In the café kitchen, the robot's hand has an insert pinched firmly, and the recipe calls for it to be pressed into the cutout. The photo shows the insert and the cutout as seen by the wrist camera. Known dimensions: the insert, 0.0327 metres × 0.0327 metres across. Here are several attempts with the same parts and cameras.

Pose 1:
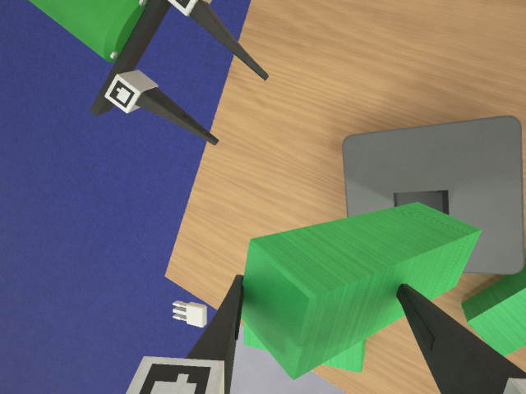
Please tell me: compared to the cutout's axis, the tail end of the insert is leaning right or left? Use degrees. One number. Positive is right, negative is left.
-30
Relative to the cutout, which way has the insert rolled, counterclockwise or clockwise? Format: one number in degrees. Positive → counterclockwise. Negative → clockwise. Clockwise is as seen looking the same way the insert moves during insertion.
-23
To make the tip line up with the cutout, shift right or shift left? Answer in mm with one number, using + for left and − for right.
5
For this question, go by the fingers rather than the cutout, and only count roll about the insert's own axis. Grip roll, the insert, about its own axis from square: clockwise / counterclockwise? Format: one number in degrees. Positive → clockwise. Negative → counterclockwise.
11
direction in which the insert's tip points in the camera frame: [0.80, -0.11, 0.58]

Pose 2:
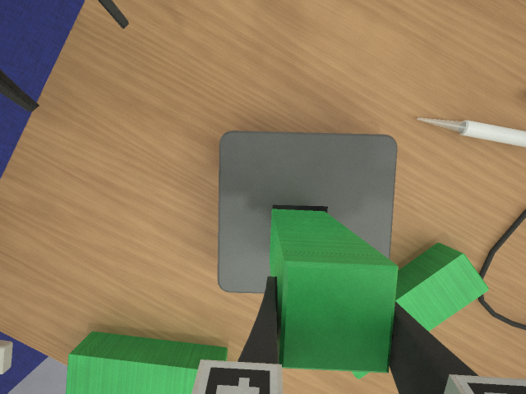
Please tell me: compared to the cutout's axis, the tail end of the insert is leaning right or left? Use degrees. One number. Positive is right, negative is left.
0
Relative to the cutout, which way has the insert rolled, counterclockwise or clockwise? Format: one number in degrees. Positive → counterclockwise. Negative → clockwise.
-1
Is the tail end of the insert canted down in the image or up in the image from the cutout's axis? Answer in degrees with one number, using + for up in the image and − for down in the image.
0
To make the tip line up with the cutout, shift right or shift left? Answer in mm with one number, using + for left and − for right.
-3
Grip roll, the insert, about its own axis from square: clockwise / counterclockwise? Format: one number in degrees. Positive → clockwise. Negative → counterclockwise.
0
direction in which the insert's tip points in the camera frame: [0.01, -0.10, 0.99]

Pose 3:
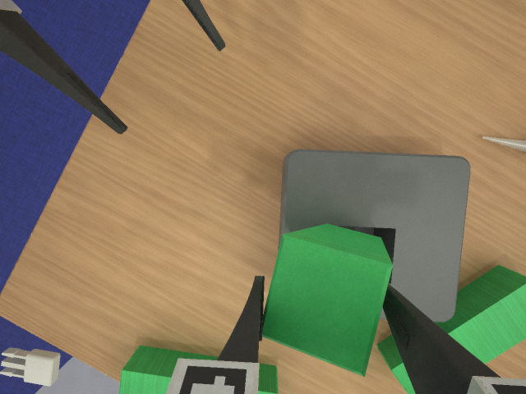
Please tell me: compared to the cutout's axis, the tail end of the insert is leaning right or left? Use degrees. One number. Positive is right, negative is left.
-17
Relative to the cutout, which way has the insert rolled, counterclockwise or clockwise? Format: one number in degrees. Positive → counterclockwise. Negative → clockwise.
-10
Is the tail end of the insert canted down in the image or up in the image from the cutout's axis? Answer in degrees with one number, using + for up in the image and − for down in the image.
8
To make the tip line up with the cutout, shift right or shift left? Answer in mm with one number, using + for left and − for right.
-13
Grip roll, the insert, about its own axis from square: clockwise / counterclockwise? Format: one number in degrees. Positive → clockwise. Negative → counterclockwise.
11
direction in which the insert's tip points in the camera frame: [0.32, 0.04, 0.95]

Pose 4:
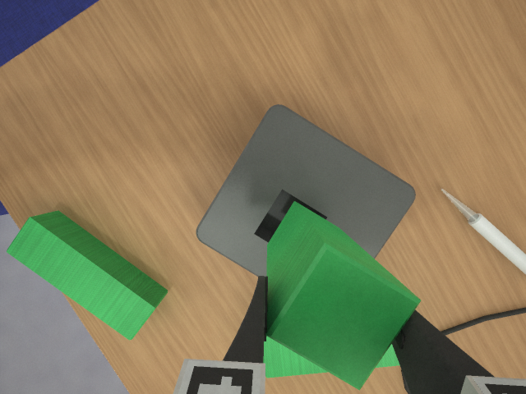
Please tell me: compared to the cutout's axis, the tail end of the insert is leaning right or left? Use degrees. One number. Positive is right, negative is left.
0
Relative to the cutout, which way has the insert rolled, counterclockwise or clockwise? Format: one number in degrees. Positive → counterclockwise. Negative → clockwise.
1
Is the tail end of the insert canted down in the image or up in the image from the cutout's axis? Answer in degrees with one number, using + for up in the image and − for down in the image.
1
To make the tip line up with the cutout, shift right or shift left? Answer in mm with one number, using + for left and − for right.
7
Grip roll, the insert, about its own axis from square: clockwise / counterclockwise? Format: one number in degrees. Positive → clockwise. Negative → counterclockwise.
28
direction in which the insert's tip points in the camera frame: [0.03, -0.10, 0.99]

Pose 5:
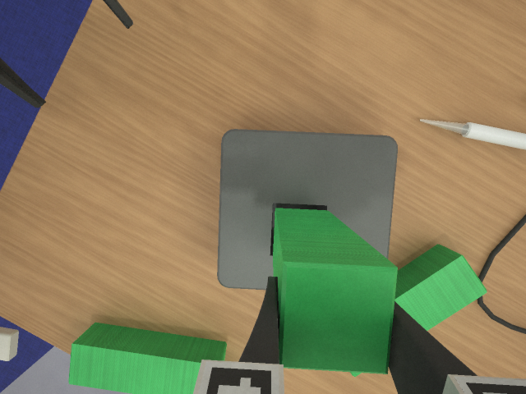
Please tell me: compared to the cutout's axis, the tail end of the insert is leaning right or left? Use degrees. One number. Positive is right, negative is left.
0
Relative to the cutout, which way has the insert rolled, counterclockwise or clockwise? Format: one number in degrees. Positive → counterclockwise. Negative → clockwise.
0
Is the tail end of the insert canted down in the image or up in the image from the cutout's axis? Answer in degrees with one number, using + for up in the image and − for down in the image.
0
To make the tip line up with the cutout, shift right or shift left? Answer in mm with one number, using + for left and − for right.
0
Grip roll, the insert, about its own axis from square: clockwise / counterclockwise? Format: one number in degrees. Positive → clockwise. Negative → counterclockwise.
0
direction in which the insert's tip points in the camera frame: [0.03, -0.11, 0.99]

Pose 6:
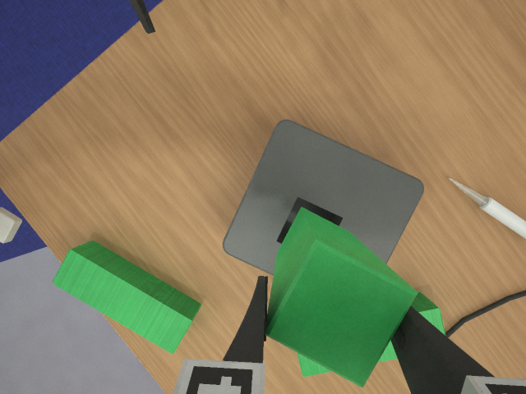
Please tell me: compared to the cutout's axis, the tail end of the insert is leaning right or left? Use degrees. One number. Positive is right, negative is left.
-2
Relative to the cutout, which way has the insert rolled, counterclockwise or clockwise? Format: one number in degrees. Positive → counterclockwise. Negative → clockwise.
-2
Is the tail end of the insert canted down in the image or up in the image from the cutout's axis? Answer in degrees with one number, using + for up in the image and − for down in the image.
2
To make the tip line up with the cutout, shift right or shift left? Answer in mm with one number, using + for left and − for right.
-1
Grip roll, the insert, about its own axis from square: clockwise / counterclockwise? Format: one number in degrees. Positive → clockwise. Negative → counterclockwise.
24
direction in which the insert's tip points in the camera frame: [0.09, -0.06, 0.99]
